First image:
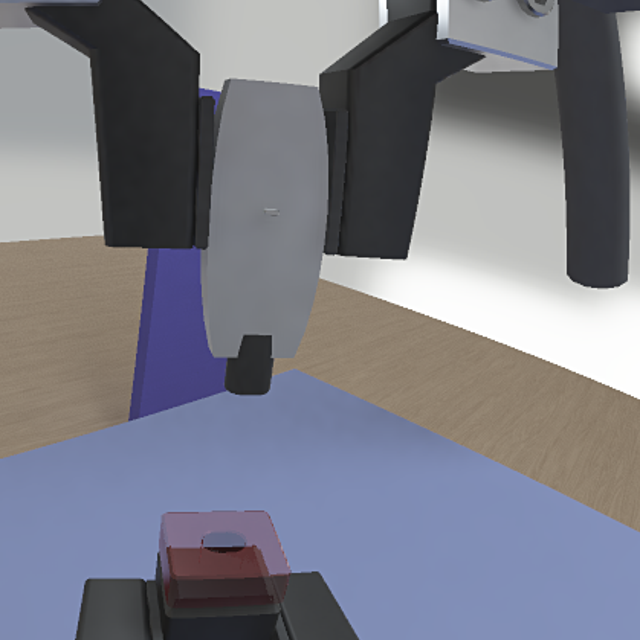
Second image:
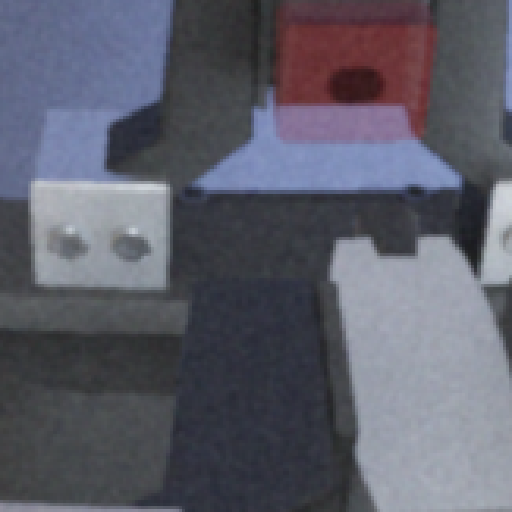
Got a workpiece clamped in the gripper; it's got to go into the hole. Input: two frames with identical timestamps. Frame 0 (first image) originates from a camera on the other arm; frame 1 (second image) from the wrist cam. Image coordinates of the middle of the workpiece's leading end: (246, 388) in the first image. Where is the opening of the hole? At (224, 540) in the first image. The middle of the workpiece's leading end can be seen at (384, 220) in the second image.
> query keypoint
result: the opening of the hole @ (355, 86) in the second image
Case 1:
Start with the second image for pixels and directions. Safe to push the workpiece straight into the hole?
Yes. It's lined up and straight, so guide it straight in.

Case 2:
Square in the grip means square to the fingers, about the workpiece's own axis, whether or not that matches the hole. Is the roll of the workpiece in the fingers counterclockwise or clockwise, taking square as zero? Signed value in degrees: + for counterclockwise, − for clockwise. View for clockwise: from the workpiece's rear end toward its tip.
0

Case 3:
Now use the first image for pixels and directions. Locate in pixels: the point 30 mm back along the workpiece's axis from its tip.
(268, 144)

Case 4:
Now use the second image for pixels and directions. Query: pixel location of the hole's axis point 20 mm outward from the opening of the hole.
(378, 194)

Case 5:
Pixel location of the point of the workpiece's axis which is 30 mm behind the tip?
(433, 455)

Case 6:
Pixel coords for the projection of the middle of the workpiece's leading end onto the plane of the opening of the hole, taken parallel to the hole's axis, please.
(355, 86)

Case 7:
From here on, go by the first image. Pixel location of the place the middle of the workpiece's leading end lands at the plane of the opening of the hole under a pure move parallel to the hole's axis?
(224, 540)
